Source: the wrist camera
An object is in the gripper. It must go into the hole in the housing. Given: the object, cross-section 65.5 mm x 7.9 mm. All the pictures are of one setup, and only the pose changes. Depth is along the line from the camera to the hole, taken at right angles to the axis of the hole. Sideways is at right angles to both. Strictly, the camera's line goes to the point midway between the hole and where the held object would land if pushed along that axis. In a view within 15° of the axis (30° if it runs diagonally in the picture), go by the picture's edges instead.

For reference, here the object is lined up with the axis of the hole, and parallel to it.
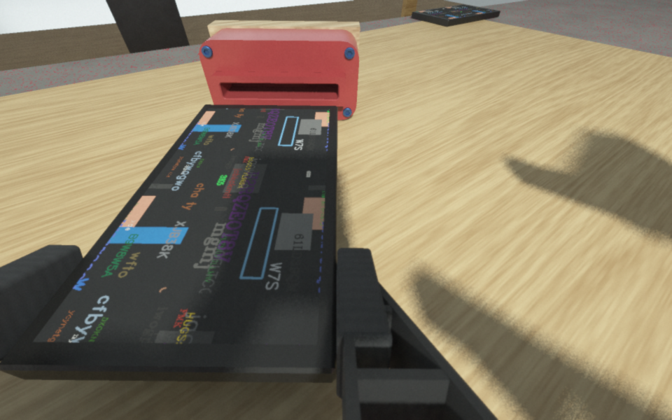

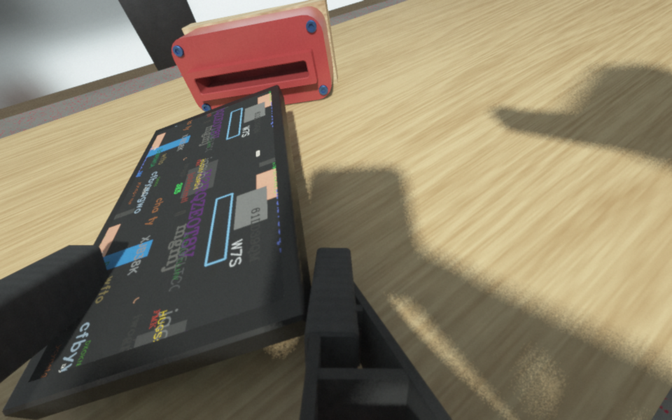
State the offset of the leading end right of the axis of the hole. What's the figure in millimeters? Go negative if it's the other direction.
-8
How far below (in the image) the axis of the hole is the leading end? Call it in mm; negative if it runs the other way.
6
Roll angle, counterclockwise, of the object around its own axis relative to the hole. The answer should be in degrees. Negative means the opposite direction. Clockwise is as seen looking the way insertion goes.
7
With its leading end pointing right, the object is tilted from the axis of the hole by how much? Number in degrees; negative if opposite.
-13
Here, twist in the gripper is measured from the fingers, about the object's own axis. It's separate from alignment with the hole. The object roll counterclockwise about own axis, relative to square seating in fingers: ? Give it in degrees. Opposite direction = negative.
16

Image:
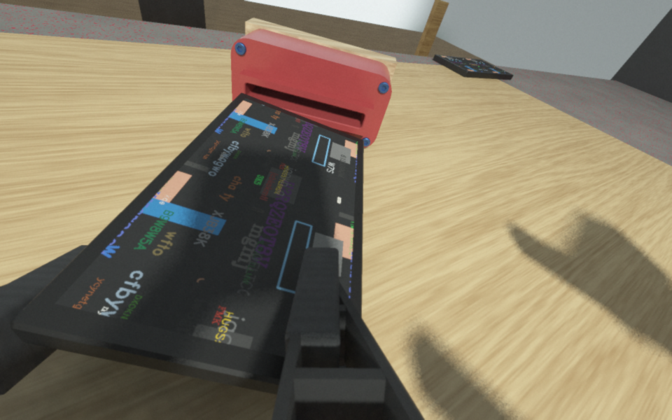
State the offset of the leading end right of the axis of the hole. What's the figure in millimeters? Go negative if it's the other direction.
3
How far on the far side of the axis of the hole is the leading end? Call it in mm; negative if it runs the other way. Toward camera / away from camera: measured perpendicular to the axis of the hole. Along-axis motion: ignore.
2
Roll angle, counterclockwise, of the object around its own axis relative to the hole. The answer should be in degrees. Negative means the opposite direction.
-8
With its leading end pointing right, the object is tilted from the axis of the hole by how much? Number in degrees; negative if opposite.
-1
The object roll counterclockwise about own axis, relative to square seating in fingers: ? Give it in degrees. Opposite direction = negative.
-20

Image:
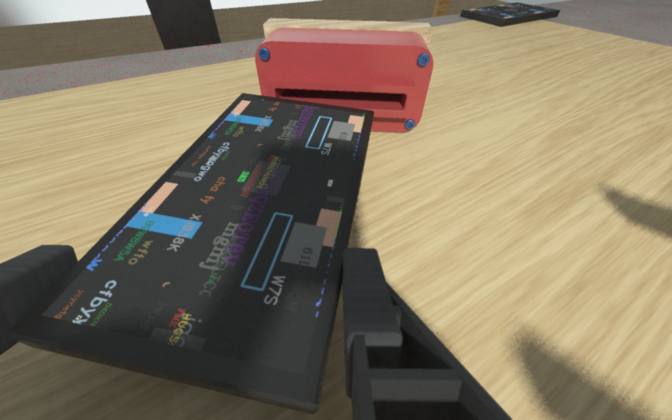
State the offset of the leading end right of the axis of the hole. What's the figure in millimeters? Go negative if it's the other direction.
-15
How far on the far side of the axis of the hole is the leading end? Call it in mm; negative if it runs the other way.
5
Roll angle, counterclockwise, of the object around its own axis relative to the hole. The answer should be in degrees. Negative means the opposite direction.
-3
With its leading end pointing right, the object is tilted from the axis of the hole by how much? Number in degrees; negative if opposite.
5
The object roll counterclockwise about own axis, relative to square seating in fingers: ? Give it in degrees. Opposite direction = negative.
-3

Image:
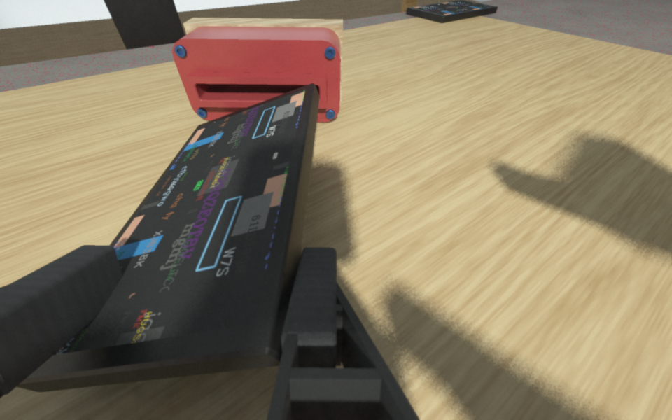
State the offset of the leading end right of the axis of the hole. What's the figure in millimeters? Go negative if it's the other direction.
3
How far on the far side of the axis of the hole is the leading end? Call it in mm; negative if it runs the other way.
0
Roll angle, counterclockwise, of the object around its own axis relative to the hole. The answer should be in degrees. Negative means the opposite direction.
20
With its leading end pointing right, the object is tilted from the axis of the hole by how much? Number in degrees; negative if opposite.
0
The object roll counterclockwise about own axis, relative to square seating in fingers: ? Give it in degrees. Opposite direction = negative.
20

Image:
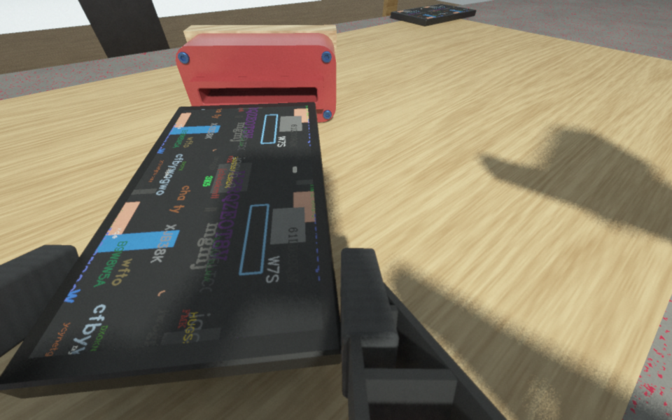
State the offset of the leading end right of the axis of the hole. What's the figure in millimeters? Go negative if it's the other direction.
-2
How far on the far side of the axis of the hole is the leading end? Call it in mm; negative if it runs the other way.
-3
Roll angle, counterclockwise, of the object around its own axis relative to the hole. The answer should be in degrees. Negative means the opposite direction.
0
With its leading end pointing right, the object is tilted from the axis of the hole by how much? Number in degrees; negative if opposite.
-3
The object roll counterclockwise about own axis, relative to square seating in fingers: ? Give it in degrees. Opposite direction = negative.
0

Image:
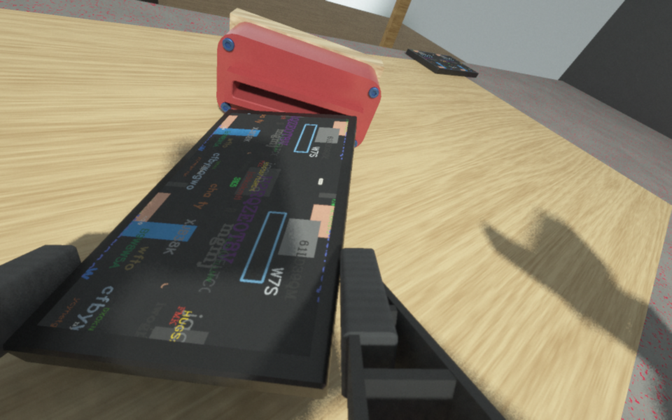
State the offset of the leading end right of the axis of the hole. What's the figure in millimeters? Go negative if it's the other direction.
0
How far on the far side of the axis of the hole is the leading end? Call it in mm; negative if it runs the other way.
0
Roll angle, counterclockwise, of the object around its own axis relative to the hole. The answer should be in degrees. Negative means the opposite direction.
17
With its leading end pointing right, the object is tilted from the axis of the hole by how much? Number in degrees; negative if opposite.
6
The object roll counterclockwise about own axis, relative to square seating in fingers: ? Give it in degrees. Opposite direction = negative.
0

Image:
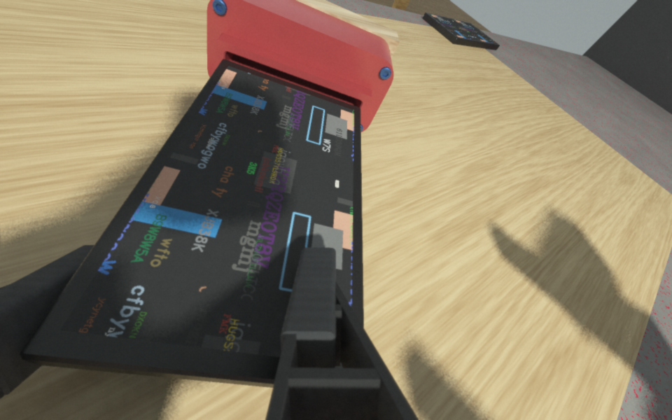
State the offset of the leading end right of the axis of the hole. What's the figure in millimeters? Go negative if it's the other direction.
0
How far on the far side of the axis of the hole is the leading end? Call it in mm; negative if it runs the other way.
0
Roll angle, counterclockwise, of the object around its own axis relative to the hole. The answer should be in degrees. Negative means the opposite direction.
0
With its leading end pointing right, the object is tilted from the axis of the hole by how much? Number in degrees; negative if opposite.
0
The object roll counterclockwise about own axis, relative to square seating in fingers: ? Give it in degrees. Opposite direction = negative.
-19
